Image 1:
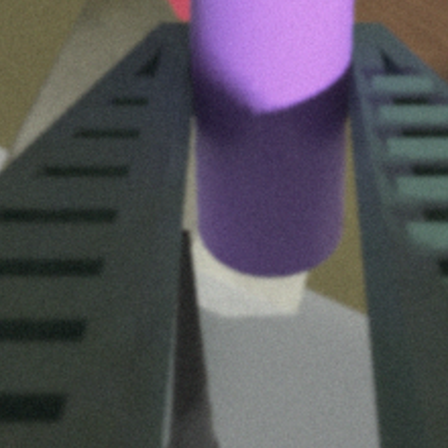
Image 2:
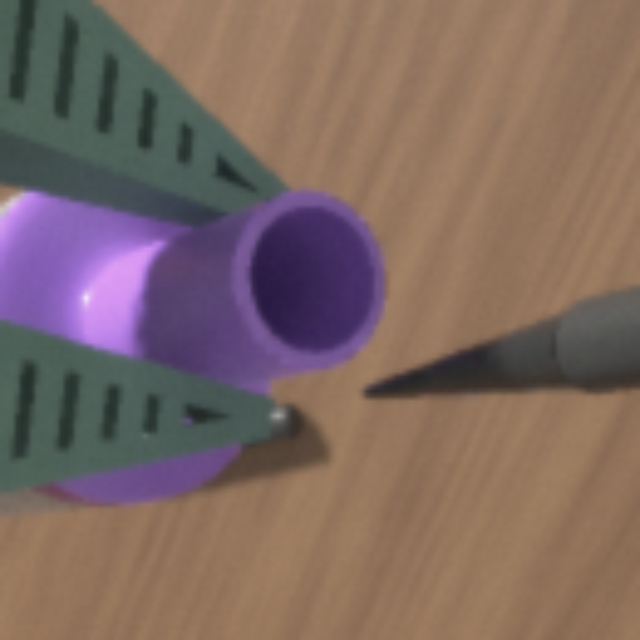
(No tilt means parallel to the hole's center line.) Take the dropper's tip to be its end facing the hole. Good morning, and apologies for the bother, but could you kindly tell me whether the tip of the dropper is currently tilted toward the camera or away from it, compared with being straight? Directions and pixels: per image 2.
Away
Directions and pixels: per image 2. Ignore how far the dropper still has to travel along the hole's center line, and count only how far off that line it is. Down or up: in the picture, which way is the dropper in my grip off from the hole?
down
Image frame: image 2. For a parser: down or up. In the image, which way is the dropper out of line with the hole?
down
